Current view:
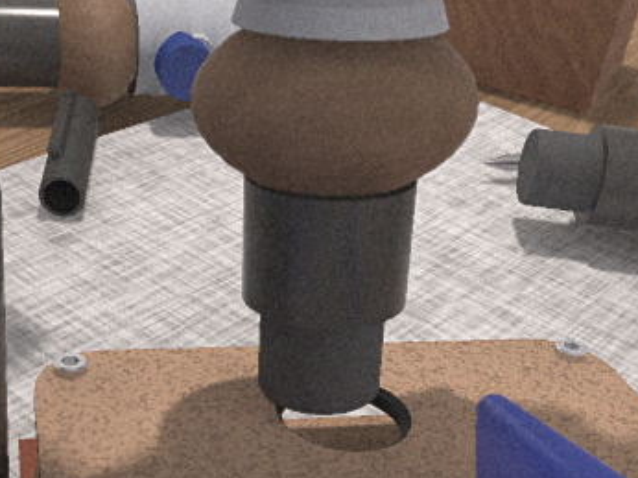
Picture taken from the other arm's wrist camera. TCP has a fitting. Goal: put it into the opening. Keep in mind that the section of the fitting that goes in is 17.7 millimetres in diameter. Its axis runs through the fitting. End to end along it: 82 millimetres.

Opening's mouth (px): [343, 411]
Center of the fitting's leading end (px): [318, 387]
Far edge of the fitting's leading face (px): [323, 362]
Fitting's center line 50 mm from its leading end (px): [338, 33]
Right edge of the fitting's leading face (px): [375, 392]
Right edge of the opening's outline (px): [405, 421]
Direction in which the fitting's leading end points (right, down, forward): [-0.02, 0.90, 0.43]
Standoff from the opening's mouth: 0.30 cm
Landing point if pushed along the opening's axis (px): [315, 404]
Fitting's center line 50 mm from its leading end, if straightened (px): [369, 41]

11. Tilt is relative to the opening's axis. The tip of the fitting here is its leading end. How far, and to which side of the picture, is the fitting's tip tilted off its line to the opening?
4.7° to the right

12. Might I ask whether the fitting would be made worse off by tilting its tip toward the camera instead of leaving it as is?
Yes
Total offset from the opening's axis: 0.42 cm
